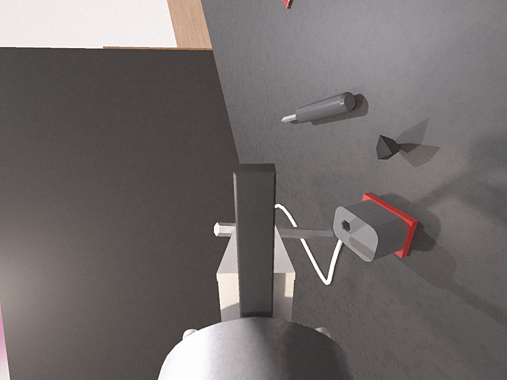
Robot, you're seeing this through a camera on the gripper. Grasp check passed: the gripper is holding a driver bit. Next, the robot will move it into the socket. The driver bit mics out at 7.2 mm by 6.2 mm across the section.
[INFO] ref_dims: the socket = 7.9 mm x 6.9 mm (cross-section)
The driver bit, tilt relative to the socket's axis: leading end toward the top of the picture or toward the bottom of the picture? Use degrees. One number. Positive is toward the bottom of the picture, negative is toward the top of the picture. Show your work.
Leading end at [330, 233]
50 mm back along its center line: [268, 231]
If it were straight, that would be at [263, 254]
The difference has a component of 20.0 px toward the top of the picture
At about 1.72 px/mm, that's 20.0 / 1.72 = 11.6 mm
Its back end leans asin(11.6 / 50) = 13° that way, so its leading end points toward the bottom of the picture
Answer: 13
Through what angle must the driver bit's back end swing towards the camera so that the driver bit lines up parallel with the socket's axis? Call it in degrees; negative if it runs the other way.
-13
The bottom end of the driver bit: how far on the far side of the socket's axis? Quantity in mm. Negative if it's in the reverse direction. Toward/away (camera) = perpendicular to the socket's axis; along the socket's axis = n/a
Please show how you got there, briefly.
Leading end at [330, 233], socket at [345, 226]
Gap along the axis ≈ 10.7 mm
Pushed straight in, it lands at [342, 230]
Its miss has a component of 4.2 px further from the camera
Scale that way ≈ 0.92 px/mm
Offset = 4.2 / 0.92 = 4.6 mm
Answer: 4.6
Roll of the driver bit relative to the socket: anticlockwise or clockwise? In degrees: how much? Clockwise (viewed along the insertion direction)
Can't tell exactly from this view: somewhere between 26° clockwise and 9° anticlockwise. A closer look or another angle would help.
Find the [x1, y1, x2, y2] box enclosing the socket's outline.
[341, 221, 349, 231]
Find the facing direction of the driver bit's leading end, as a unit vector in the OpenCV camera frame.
[0.86, 0.12, 0.50]
